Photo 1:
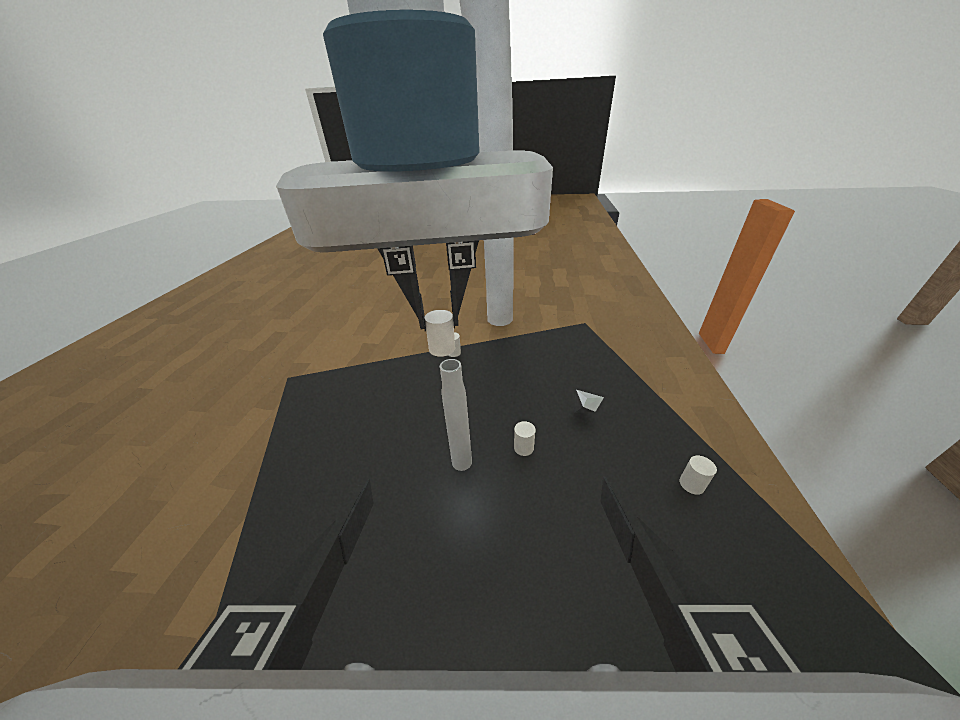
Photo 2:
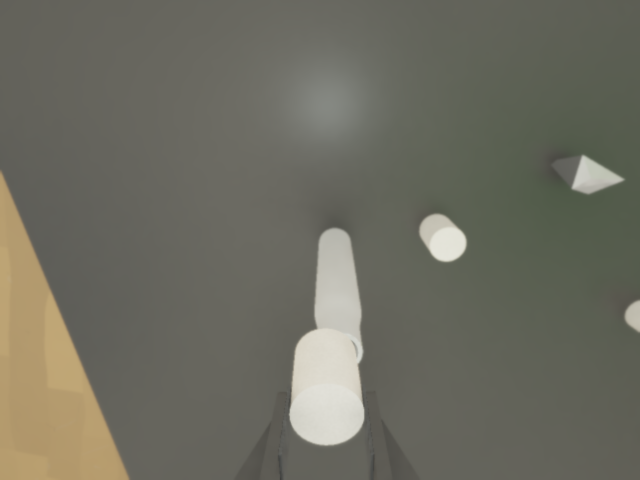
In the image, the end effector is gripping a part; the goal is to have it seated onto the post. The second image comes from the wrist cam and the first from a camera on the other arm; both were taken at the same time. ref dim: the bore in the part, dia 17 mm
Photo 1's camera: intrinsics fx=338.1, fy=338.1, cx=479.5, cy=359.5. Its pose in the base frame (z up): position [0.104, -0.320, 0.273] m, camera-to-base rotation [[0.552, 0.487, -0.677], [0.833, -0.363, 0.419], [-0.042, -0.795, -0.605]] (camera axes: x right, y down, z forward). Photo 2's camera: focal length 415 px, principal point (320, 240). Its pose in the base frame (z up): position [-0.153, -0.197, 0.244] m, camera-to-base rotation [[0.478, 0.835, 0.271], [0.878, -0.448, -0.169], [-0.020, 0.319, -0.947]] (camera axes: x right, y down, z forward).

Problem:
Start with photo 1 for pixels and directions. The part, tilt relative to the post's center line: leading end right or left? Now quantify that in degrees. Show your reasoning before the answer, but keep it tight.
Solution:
Leading end at (442, 349)
20 mm back along its center line: (439, 325)
If it were straight, that would be at (439, 325)
The difference has a component of 0.7 px right
At about 1.43 px/mm, that's 0.7 / 1.43 = 0.5 mm
Its back end leans asin(0.5 / 20) = 1° that way, so its leading end points left
Final answer: Left, 1 degree
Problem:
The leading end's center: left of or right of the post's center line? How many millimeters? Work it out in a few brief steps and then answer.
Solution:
Leading end at (442, 349), post at (450, 365)
Gap along the axis ≈ 10.7 mm
Pushed straight on, it lands at (443, 360)
Its miss has a component of 6.0 px left
Scale that way ≈ 1.33 px/mm
Offset = 6.0 / 1.33 = 4.5 mm
Final answer: Left, 4.5 mm
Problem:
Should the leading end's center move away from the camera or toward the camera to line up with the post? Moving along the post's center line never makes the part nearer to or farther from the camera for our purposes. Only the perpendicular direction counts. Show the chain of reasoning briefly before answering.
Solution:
Photo 1: leading end at (442, 349), post at (450, 365)
Photo 2: leading end at (325, 354), post at (339, 352)
Let g be the gap along the axis, d the offset away from photo 1's camera, and s the offset to the right in photo 1
s ≈ -4.5 mm
In photo 1 it looks 12.6 mm out along the axis: 0.79 g + 0.61 d + 0.01 s = 12.6
In photo 2 it looks 0.5 mm out along the axis: 0.56 g - 0.83 d - 0.01 s = 0.5
Solving: g = 10.8 mm, d = 6.7 mm
Final answer: Toward
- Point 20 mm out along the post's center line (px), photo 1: (447, 343)
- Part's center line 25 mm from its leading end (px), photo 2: (326, 408)
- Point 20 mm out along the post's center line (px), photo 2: (341, 390)
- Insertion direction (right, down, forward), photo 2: [0.02, -0.32, 0.95]
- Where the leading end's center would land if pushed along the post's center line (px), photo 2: (325, 336)
